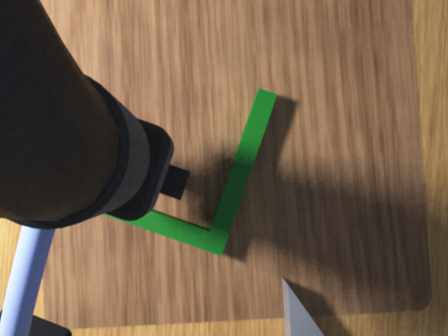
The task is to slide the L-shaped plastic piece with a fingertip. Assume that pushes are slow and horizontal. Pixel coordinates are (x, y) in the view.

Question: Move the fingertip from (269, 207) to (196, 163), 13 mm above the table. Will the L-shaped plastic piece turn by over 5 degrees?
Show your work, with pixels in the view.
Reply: In the view, it goes mostly left.
The center of mass is at (190, 191).
The push's line passes above the center of mass.
Pushing left, above the center of mass, turns it counterclockwise.
Answer: Yes.
